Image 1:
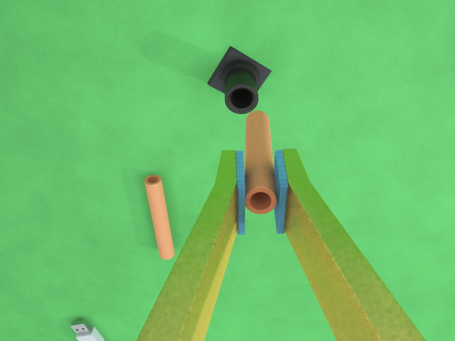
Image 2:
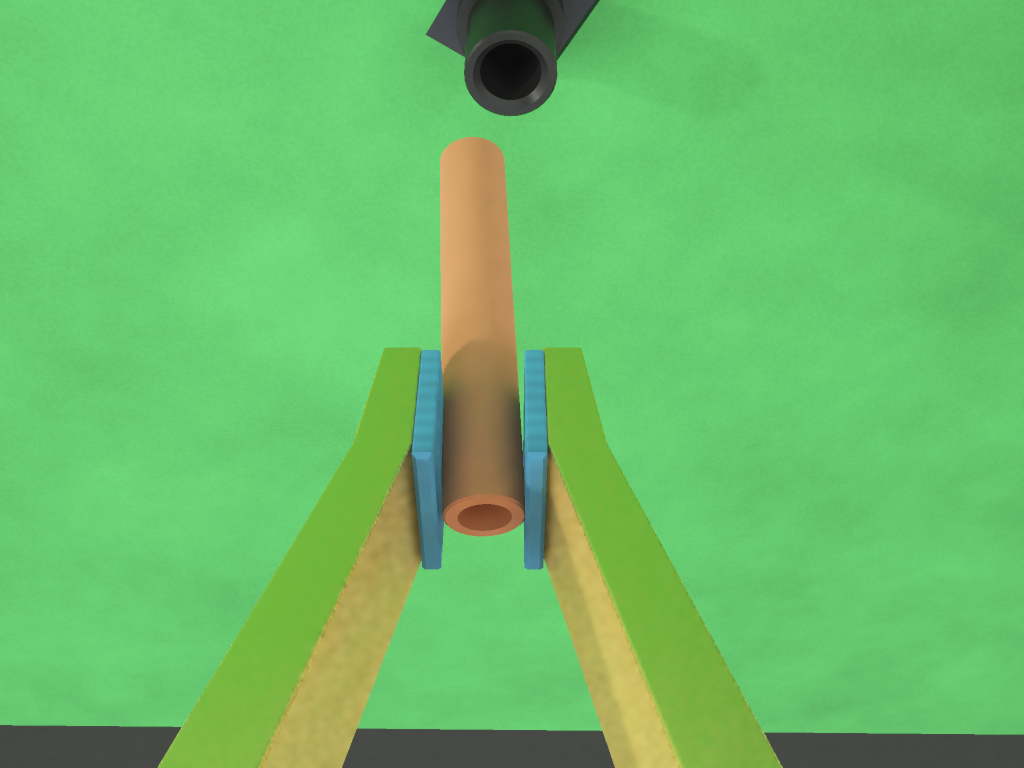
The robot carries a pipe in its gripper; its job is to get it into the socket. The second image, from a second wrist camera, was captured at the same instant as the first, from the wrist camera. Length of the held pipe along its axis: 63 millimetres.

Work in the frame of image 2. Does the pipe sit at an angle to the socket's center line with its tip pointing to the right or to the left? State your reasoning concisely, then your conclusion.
Tip at (472, 162)
50 mm back along its center line: (481, 429)
If it were straight, that would be at (461, 390)
The difference has a component of 20.1 px to the right
At about 8.1 px/mm, that's 20.1 / 8.1 = 2.5 mm
Its back end leans asin(2.5 / 50) = 3° that way, so its tip points to the left
Answer: Left
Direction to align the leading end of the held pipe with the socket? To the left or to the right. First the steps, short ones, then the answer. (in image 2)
Tip at (472, 162), socket at (510, 75)
Gap along the axis ≈ 23.3 mm
Pushed straight in, it lands at (475, 87)
Its miss has a component of 34.6 px to the left
Scale that way ≈ 5.85 px/mm
Offset = 34.6 / 5.85 = 5.9 mm
Answer: Right
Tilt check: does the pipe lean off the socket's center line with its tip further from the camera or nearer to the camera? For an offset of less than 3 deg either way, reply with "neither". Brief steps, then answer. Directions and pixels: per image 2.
If it were straight, the pipe would be seen about 33° from end-on
It's seen about 41° from end-on
Its back end leans 41 - 33 = 8° further from the camera, so its tip points nearer to the camera
Answer: Nearer
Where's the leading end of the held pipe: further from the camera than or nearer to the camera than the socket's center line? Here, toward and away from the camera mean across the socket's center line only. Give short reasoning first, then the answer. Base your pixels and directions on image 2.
Image 2: tip at (472, 162), socket at (510, 75)
Image 1: tip at (257, 121), socket at (241, 99)
Let g be the gap along the axis, d the offset away from image 2's camera, and s the offset to the right in image 2
s ≈ -5.9 mm
In image 2 it looks 12.9 mm out along the axis: 0.47 g + 0.88 d + 0.03 s = 12.9
In image 1 it looks 9.5 mm out along the axis: 0.48 g - 0.87 d - 0.07 s = 9.5
Solving: g = 23.3 mm, d = 2.4 mm
Answer: Further
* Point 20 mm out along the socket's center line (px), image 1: (243, 122)
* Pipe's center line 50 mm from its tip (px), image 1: (259, 180)
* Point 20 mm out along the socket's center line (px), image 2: (510, 138)
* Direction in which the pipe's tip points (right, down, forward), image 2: [-0.04, -0.80, 0.59]
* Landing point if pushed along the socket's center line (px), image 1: (254, 95)
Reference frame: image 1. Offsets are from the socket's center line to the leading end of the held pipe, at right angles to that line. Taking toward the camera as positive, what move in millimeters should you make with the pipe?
-1.7 mm
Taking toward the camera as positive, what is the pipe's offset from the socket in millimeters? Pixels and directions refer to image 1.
1.7 mm
